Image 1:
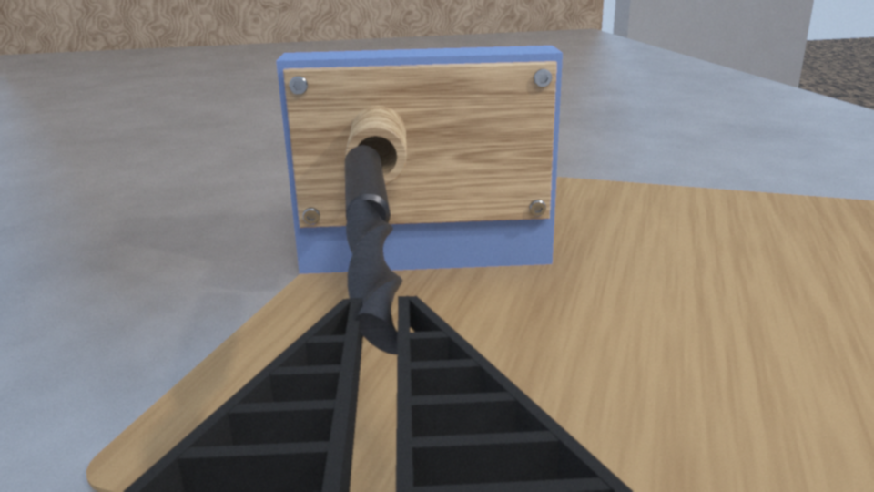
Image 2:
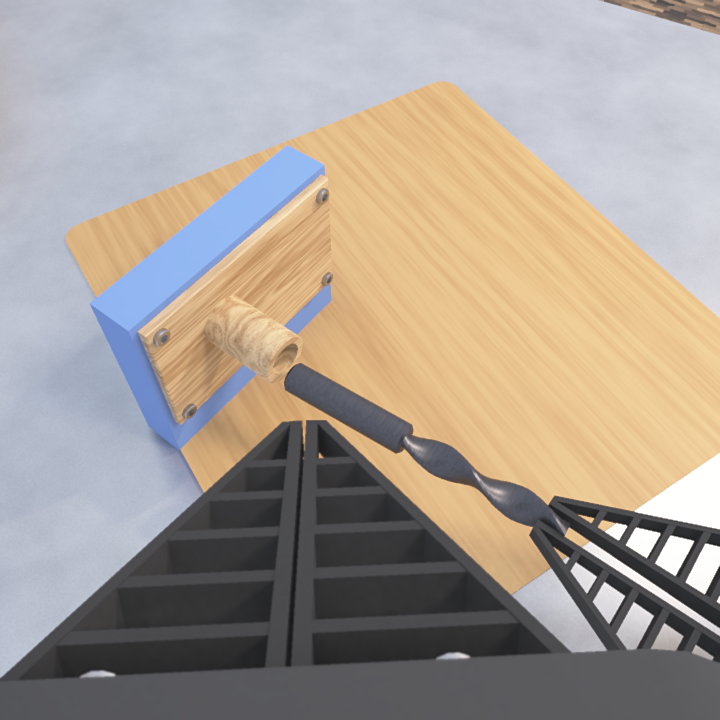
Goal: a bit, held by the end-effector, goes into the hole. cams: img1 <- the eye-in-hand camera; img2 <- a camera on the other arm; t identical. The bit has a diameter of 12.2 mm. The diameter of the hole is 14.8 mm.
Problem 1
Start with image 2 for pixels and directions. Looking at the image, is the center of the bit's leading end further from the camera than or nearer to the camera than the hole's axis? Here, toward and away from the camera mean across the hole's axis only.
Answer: Nearer
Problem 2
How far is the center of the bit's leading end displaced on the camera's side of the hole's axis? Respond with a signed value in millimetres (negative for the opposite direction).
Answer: 2.0
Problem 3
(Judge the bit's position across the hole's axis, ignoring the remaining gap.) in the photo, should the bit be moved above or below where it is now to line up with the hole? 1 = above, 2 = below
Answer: 1
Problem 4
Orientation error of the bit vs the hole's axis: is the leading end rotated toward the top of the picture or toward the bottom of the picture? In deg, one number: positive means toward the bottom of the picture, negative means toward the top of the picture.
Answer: 4
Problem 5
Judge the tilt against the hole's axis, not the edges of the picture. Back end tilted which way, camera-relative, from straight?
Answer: Away from the camera.
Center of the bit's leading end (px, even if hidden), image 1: x=362, y=162
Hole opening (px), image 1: x=375, y=156
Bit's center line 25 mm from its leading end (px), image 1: x=365, y=185
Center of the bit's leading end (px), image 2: x=291, y=375
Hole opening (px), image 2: x=285, y=359
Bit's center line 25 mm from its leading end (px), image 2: x=346, y=406
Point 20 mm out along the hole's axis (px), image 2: x=325, y=386
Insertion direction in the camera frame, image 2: [-0.79, -0.51, 0.34]
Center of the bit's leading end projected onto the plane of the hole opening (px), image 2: x=278, y=366
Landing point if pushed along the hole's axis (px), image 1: x=363, y=156
